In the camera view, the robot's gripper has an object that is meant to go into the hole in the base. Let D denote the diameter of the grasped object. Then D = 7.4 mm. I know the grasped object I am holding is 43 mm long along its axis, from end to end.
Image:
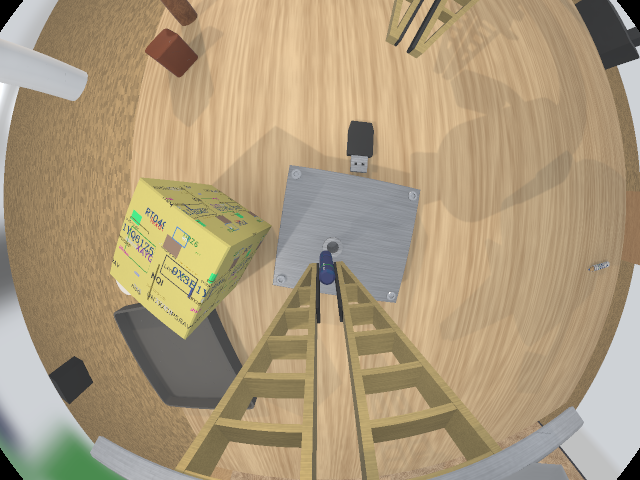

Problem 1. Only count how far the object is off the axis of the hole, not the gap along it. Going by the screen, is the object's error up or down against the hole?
The error is down on the screen.
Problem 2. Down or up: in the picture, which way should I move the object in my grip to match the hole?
up
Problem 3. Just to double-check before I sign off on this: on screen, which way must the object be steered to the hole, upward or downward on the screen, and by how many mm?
Upward, 4 mm
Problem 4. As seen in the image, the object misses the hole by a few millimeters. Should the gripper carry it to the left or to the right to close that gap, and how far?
To the right, 5 mm
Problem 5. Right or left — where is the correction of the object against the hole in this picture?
Right
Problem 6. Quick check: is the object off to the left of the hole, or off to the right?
It's off to the left.
